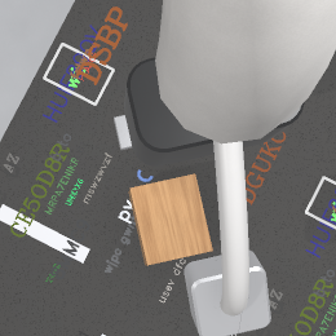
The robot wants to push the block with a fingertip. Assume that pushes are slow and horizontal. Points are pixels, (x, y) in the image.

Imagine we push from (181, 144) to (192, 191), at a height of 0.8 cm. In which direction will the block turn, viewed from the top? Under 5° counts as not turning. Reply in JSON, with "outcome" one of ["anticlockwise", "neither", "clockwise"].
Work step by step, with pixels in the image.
In the image, it goes mostly down.
The center of mass is at (169, 220).
The push's line passes right of the center of mass.
Pushing down, right of the center of mass, turns it clockwise.
Answer: {"outcome": "clockwise"}
